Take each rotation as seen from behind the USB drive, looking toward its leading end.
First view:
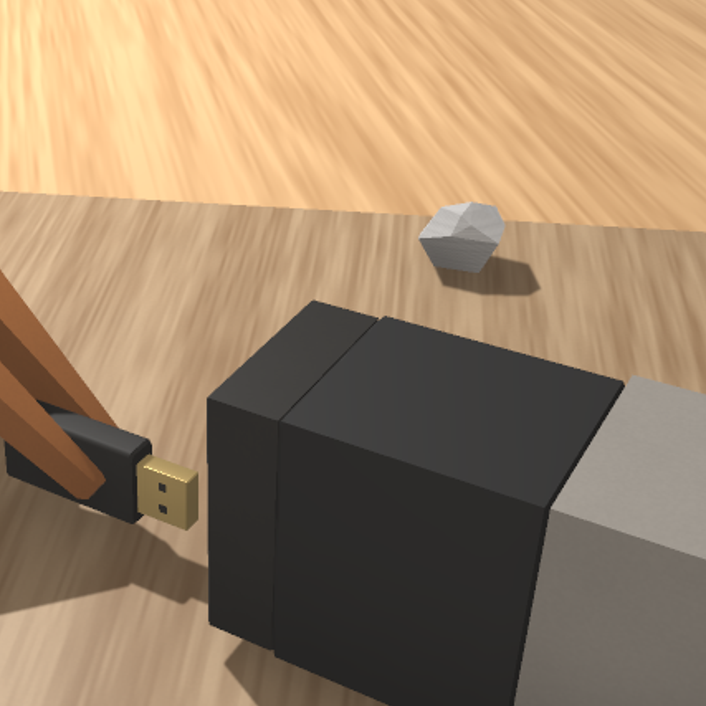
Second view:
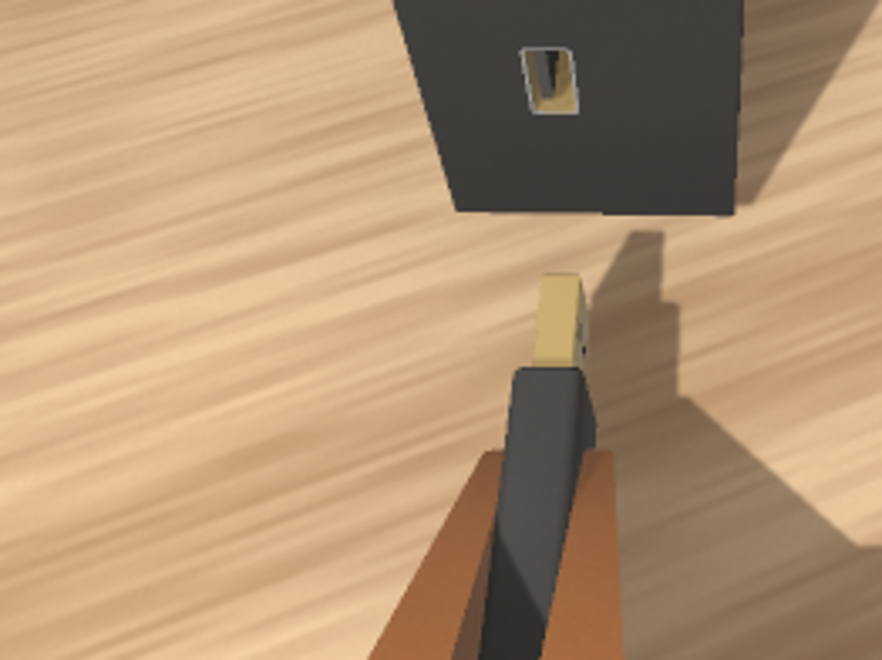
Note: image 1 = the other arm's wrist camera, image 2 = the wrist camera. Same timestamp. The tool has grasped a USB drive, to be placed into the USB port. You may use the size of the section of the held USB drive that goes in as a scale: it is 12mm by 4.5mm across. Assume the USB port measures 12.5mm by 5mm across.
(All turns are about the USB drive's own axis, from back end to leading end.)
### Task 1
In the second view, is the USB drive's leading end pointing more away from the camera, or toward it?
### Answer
away
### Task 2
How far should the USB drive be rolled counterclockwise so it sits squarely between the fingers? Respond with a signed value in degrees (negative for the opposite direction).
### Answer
0
